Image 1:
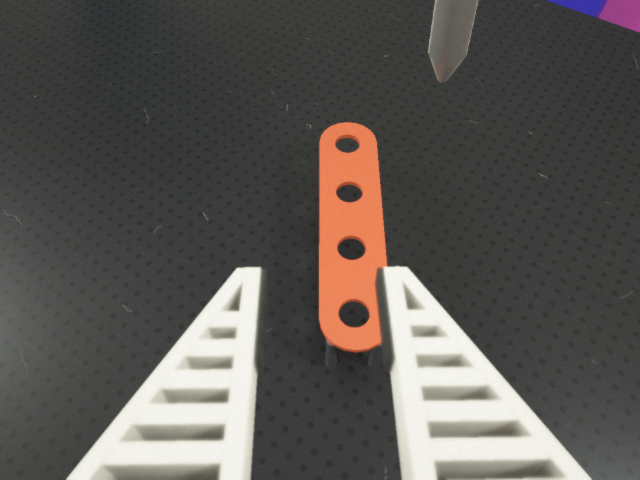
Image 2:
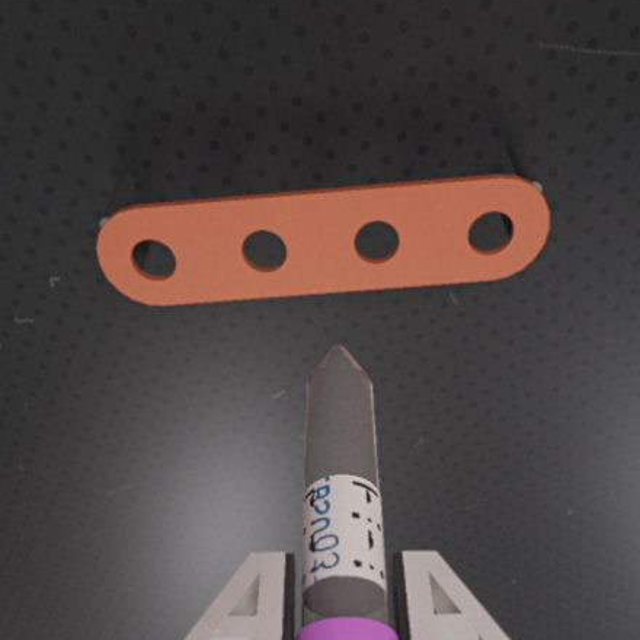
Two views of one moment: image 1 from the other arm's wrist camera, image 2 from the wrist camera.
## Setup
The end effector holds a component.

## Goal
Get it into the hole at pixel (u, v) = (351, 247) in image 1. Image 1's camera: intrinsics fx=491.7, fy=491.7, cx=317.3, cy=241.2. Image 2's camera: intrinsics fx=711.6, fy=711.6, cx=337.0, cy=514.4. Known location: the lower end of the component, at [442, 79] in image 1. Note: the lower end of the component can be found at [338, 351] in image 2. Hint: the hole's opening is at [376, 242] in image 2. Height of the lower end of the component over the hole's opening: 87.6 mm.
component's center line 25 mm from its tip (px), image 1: [455, 9]
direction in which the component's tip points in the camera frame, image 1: [0.06, 0.55, 0.84]
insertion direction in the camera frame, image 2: [-0.01, -0.75, 0.66]
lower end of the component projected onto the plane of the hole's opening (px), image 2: [333, 154]
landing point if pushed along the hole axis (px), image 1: [405, 228]
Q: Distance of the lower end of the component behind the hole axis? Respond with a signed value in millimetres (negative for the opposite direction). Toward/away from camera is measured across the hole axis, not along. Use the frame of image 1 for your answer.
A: +15.9
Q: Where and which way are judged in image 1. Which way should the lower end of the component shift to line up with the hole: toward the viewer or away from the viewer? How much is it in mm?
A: toward, 15.9 mm
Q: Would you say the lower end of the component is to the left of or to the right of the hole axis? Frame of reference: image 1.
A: right
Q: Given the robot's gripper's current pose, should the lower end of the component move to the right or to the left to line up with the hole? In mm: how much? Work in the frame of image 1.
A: left, 23.4 mm
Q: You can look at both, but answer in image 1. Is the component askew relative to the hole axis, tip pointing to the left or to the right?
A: right
